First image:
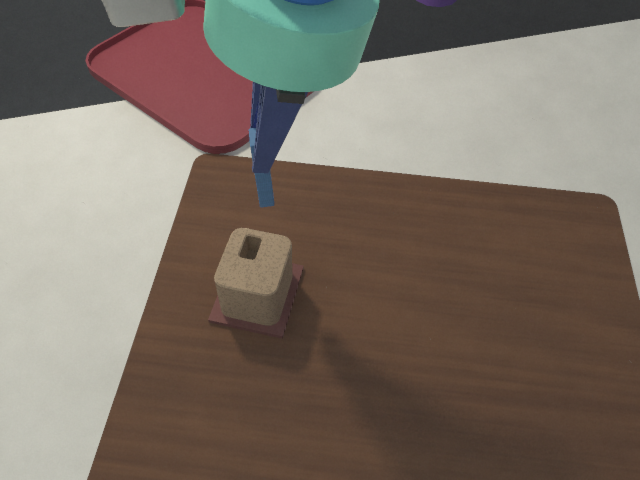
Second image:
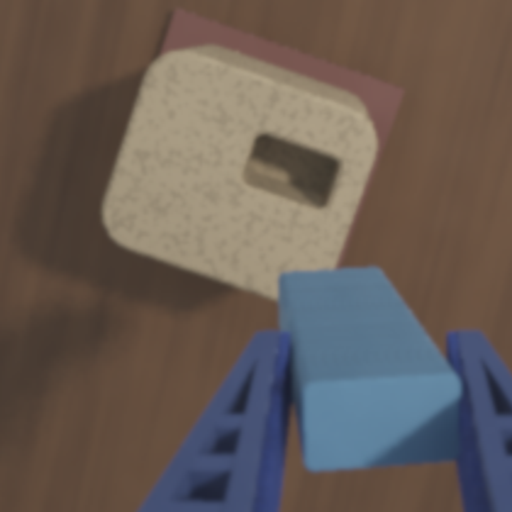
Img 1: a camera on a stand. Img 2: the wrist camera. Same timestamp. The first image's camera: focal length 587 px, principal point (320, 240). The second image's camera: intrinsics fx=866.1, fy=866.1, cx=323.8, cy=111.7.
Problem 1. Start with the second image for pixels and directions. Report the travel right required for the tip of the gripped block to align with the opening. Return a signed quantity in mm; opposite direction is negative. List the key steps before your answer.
Tip at (330, 298), opening at (290, 172)
Gap along the axis ≈ 44.3 mm
Pushed straight in, it lands at (330, 235)
Its miss has a component of 40.1 px right
Scale that way ≈ 4.44 px/mm
Offset = 40.1 / 4.44 = 9.0 mm
Final answer: -9.0

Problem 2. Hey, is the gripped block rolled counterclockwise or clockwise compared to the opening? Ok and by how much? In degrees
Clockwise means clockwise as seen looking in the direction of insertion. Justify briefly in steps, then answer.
Across its tip, its midline runs from (278, 300) to (382, 295)
Matched to the opening, that would run from (281, 282) to (379, 313)
So it's rolled about 21° counterclockwise
Final answer: counterclockwise, 21°

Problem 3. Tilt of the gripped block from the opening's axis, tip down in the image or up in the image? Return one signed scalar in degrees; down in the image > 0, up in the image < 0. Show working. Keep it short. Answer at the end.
Tip at (330, 298)
50 mm back along its center line: (377, 411)
If it were straight, that would be at (330, 433)
The difference has a component of 21.3 px up in the image
At about 8.12 px/mm, that's 21.3 / 8.12 = 2.6 mm
Its back end leans asin(2.6 / 50) = 3° that way, so its tip points down in the image
Final answer: 3

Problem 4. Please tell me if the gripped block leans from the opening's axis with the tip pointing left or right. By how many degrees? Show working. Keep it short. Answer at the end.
Tip at (330, 298)
50 mm back along its center line: (377, 411)
If it were straight, that would be at (330, 433)
The difference has a component of 47.6 px right
At about 8.49 px/mm, that's 47.6 / 8.49 = 5.6 mm
Its back end leans asin(5.6 / 50) = 6° that way, so its tip points left
Final answer: left, 6°

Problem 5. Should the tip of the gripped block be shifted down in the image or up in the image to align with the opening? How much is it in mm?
up, 14.4 mm
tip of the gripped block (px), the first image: (266, 197)
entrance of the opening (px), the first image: (250, 246)
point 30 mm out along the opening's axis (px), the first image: (247, 222)
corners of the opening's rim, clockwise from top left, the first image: (246, 234), (262, 237), (254, 259), (238, 256)
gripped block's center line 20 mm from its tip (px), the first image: (263, 176)
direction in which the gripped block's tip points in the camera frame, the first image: [0.04, 0.67, 0.74]
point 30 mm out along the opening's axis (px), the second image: (283, 200)
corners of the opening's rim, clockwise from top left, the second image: (256, 131), (342, 161), (324, 213), (238, 183)
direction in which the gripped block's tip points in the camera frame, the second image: [-0.10, -0.05, 0.99]
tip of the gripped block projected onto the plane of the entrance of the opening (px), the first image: (269, 235)
